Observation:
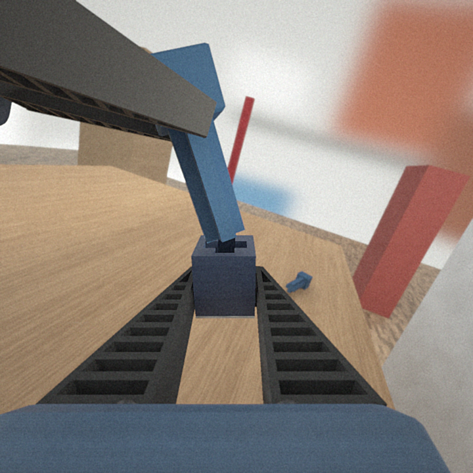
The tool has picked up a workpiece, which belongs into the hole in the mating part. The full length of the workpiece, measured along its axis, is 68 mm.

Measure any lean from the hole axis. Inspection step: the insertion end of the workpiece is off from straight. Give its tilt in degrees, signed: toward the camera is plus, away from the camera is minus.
2°

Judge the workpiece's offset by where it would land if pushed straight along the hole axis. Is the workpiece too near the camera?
Yes

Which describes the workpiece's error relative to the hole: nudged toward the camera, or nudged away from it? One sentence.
It's nudged toward the camera.

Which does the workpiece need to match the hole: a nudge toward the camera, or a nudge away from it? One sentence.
It needs a nudge away from the camera.

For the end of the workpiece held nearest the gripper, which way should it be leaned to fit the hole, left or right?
right
